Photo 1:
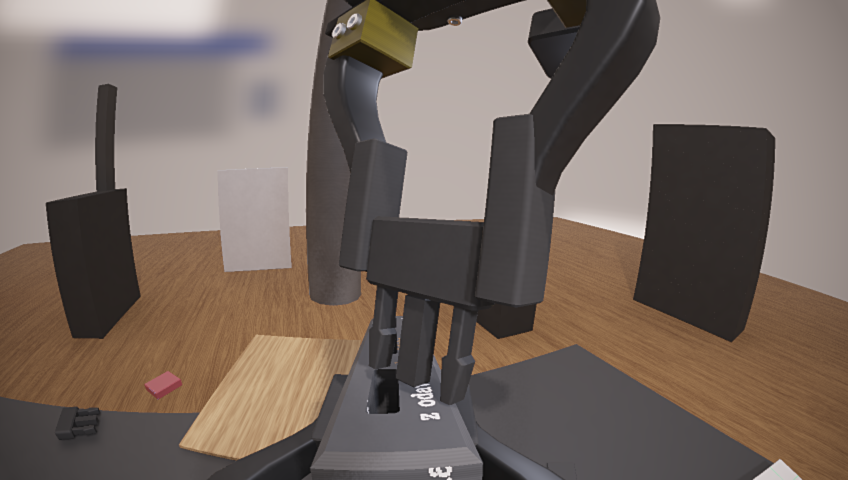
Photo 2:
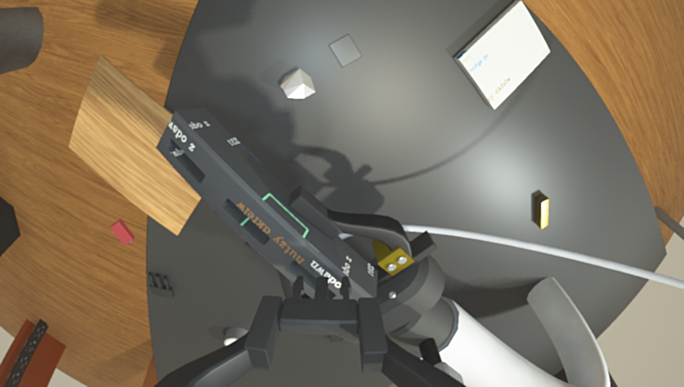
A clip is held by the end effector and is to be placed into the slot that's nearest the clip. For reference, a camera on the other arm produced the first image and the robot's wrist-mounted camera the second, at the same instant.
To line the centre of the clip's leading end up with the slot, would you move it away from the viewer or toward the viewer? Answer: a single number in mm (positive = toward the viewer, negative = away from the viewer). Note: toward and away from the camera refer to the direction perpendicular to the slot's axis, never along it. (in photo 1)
-3
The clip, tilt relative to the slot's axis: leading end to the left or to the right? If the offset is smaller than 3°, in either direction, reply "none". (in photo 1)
left
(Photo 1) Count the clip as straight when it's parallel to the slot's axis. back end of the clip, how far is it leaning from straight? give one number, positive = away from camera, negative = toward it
-4°
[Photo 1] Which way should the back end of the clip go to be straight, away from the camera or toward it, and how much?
Away from the camera, 4 degrees.
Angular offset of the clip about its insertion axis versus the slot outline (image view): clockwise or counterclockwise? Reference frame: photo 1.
counterclockwise
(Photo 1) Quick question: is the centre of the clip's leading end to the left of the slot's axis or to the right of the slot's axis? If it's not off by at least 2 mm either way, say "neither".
right
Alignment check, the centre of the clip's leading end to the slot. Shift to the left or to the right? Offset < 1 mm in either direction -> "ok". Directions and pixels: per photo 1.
left
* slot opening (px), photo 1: (384, 387)
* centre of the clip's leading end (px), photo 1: (412, 381)
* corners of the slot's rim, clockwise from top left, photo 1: (373, 369), (398, 368), (400, 413), (365, 414)
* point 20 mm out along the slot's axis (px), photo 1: (380, 305)
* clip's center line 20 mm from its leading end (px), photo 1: (423, 297)
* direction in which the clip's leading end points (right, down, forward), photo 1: [-0.12, 0.99, -0.01]
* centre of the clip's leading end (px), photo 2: (322, 280)
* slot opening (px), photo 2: (312, 281)
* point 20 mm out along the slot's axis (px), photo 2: (302, 305)
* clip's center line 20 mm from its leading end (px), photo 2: (320, 304)
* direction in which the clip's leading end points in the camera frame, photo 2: [-0.01, -0.26, 0.96]
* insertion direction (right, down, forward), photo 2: [0.14, -0.31, 0.94]
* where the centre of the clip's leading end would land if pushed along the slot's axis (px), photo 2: (323, 278)
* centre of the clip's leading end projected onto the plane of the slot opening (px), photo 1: (412, 390)
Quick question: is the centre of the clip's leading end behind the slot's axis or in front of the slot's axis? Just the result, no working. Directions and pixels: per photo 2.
in front
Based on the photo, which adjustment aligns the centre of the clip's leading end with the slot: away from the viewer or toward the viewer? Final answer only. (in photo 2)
away
